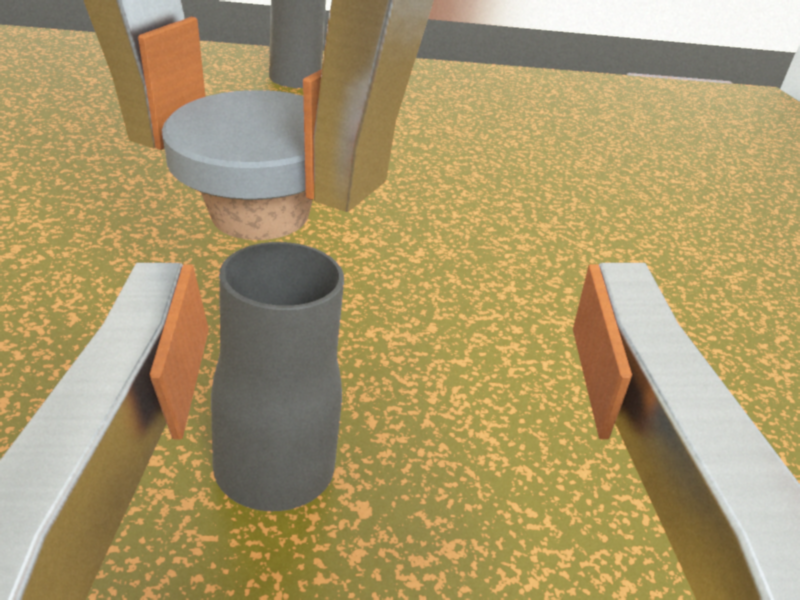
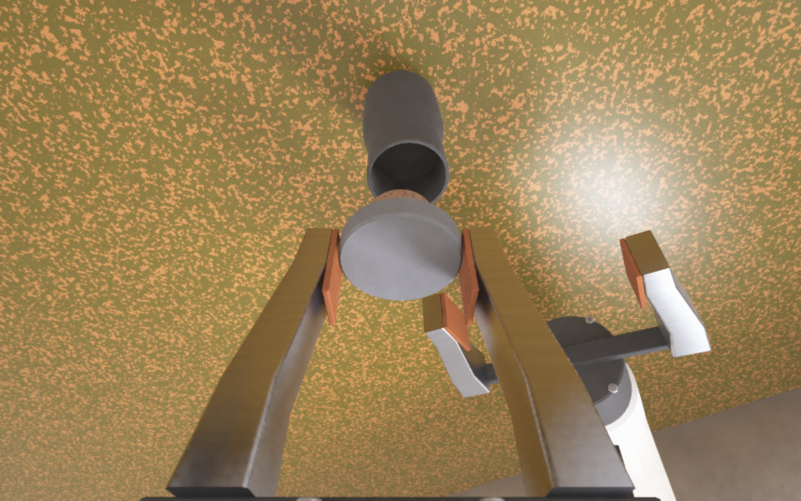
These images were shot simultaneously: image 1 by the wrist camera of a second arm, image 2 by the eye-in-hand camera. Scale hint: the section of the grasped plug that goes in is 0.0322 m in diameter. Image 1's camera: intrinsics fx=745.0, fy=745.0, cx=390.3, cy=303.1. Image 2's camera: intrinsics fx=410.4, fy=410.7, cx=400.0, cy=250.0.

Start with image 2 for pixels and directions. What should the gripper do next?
Tilt the grasped plug's tail end 3° right and 4° toward the camera, pivoting on its leading end. Shift the grasped plug 4.7 mm right and 5.2 mm toward the camera. Then slide it straight in.
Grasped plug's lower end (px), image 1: (260, 214)
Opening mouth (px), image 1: (282, 272)
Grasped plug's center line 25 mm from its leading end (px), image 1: (254, 128)
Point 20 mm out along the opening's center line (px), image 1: (285, 212)
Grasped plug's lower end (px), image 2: (400, 215)
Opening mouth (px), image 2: (408, 178)
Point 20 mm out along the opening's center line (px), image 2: (411, 204)
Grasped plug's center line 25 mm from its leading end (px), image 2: (400, 260)
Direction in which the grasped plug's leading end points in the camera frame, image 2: [0.00, -0.70, 0.71]
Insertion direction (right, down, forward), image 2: [-0.04, -0.64, 0.76]
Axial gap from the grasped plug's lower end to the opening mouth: 20.1 mm
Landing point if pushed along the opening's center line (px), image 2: (398, 189)
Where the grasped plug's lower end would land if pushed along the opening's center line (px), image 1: (259, 275)

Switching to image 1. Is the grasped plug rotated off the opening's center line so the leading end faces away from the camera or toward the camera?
Away

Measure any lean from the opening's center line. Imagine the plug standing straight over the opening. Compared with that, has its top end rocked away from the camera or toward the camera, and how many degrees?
Toward the camera, 2 degrees.
